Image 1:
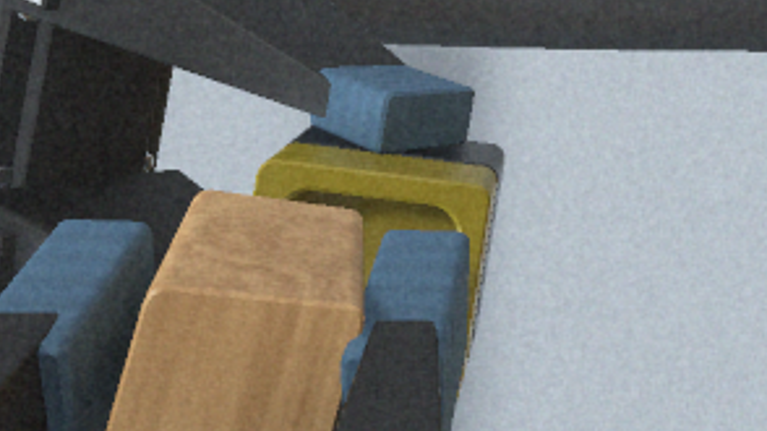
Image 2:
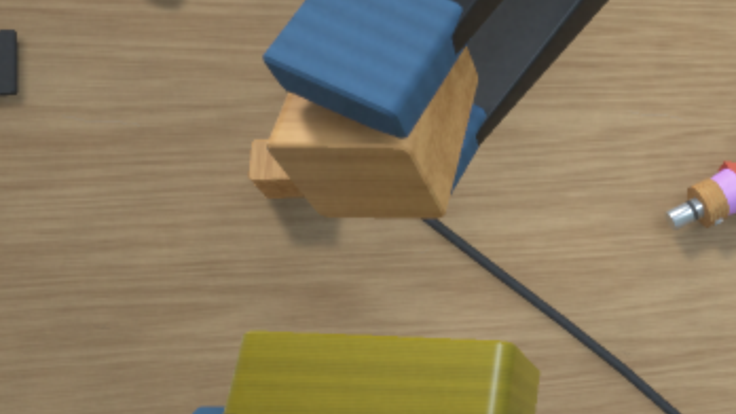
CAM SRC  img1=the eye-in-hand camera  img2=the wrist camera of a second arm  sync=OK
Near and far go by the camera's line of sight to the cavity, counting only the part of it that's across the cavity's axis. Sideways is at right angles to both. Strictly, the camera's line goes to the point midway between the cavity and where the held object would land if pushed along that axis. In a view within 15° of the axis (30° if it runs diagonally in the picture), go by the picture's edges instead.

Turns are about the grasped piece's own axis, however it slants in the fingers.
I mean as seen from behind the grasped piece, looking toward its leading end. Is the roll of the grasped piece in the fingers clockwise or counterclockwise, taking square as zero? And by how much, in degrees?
Clockwise, 11 degrees
